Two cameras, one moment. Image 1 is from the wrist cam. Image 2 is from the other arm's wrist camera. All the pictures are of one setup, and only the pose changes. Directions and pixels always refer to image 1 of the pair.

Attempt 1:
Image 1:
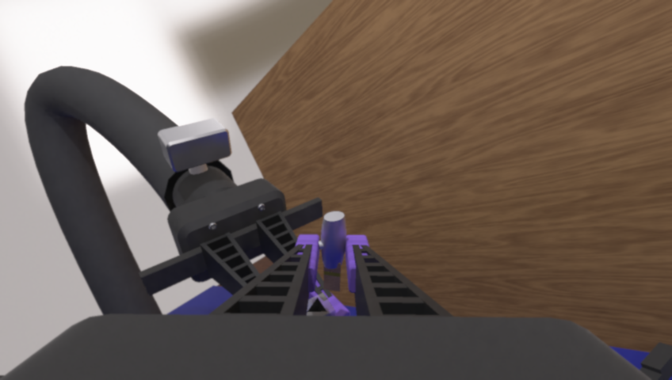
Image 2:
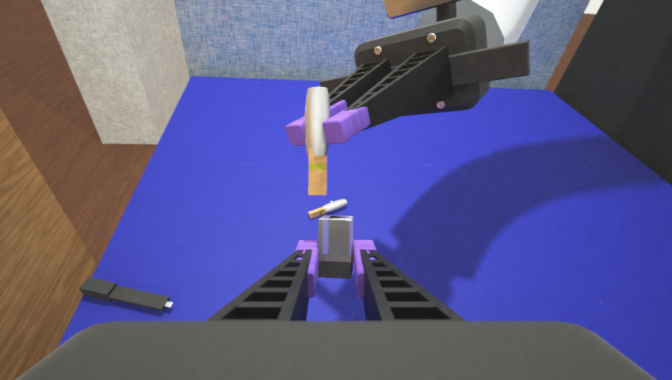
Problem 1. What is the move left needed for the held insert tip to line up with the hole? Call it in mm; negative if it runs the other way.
7
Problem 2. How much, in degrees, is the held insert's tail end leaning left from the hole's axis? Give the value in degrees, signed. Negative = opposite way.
0
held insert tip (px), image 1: x=332, y=286
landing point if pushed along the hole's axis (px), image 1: x=332, y=298
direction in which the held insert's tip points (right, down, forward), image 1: [-0.02, 0.81, 0.59]

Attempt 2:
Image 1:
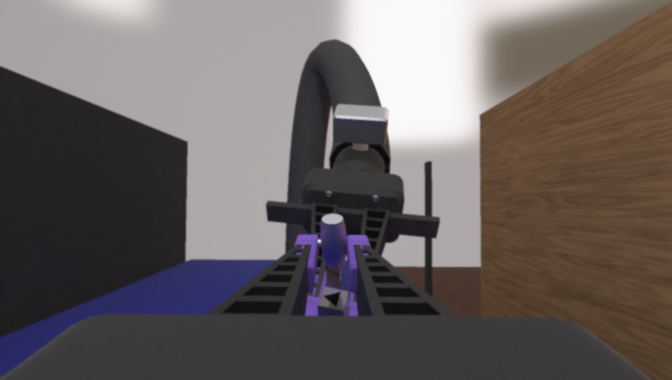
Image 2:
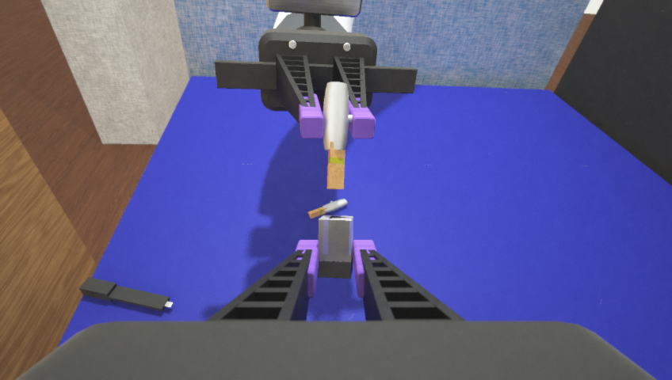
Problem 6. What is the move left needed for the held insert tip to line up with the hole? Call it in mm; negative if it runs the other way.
1
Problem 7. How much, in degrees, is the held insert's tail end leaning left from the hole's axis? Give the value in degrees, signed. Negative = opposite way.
2
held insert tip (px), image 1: x=336, y=284
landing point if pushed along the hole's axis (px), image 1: x=336, y=299
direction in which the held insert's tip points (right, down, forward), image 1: [0.04, 0.77, 0.64]

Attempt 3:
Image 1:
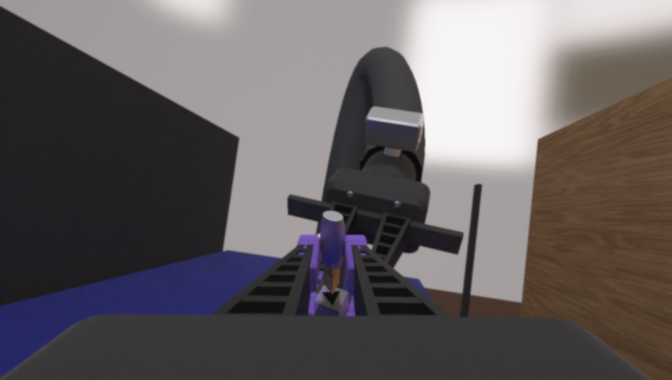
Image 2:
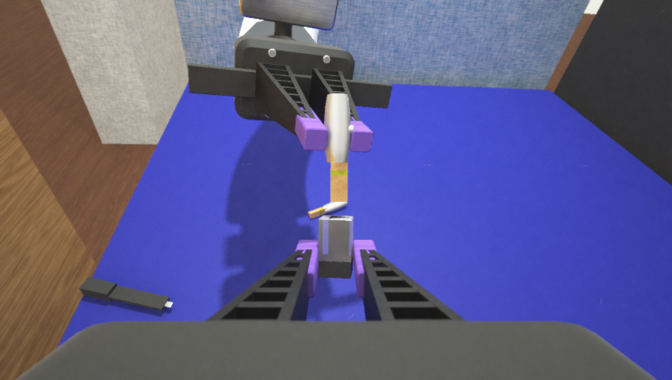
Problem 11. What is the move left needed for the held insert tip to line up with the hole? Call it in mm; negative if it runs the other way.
0
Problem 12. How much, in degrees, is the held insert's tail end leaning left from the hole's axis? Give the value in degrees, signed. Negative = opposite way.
0
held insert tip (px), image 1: x=331, y=287
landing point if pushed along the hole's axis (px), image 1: x=331, y=295
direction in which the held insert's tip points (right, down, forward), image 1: [-0.02, 0.81, 0.58]
